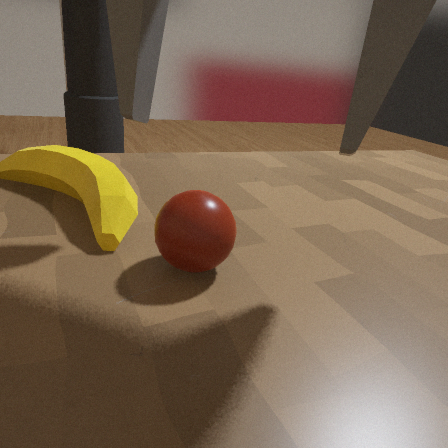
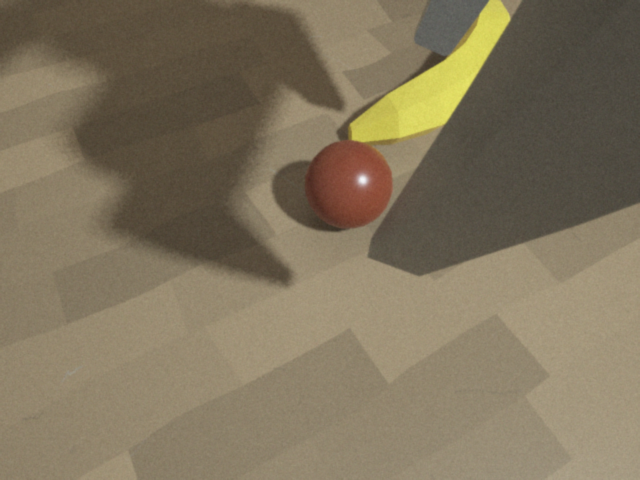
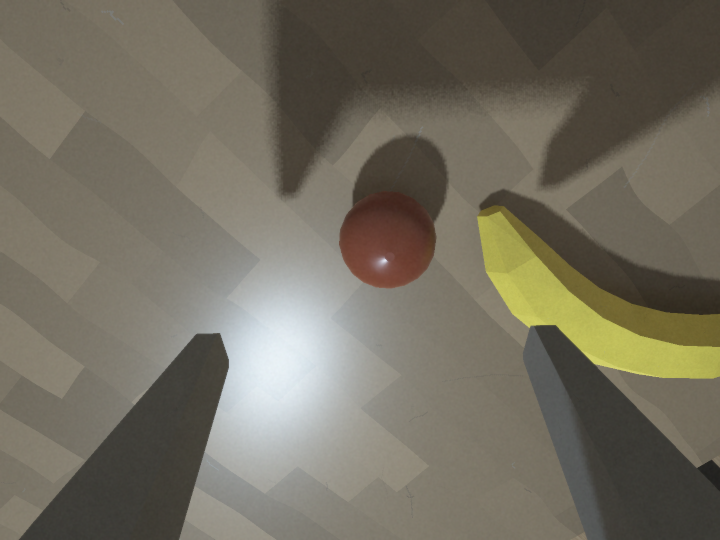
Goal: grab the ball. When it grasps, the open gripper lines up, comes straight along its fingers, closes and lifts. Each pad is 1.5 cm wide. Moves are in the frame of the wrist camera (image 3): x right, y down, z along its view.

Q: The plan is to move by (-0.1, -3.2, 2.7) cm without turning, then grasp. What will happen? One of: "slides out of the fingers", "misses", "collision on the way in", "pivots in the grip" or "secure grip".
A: secure grip
